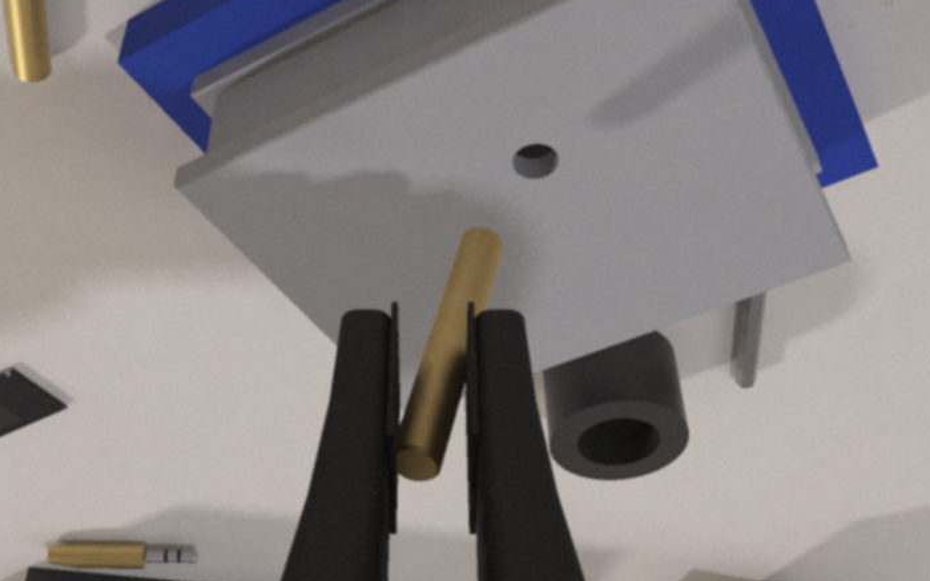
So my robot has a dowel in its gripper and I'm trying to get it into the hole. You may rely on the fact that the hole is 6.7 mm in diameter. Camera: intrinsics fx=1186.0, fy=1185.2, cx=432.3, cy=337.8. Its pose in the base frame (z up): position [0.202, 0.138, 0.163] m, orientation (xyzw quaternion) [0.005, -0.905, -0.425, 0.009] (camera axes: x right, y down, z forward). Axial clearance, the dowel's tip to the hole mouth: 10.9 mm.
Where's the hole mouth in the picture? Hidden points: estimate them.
(535,161)
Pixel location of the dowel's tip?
(482,242)
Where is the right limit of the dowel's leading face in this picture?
(500,243)
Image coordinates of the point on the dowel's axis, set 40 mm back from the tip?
(419,449)
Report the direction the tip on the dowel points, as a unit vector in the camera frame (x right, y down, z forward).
[0.21, -0.65, 0.73]
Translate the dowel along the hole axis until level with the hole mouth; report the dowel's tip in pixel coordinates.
(479,189)
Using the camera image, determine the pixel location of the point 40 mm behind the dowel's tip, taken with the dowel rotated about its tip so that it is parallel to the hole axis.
(495,486)
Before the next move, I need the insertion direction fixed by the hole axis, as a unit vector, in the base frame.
[0.00, 0.00, -1.00]
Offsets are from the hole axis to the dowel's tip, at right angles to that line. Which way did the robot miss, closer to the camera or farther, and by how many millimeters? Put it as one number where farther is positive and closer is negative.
+4.4 mm
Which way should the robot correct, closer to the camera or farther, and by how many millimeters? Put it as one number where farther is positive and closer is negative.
-4.4 mm
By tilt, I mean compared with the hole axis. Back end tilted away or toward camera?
toward
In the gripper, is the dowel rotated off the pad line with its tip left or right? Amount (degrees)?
right, 12°
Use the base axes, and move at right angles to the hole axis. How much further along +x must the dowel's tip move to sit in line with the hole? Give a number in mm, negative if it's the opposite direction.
-7.7
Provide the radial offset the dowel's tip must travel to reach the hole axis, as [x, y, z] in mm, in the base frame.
[-7.7, -5.4, 0.0]
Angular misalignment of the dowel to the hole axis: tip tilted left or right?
right
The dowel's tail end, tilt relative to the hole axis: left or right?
left
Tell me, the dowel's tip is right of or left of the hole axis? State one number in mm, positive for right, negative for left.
-8.3
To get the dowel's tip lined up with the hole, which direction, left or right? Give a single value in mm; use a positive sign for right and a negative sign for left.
8.3
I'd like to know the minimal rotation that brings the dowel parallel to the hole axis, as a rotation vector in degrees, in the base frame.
[-8, -13, 0]
